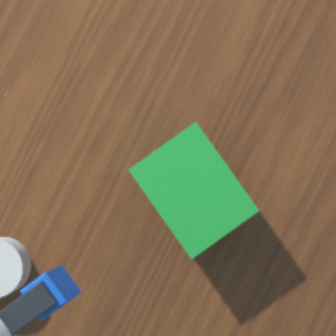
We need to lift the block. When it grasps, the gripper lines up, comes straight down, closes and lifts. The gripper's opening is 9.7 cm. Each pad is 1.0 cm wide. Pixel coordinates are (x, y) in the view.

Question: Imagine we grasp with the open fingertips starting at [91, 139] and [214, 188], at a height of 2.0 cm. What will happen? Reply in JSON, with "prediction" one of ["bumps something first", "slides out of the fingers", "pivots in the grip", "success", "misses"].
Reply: {"prediction": "bumps something first"}
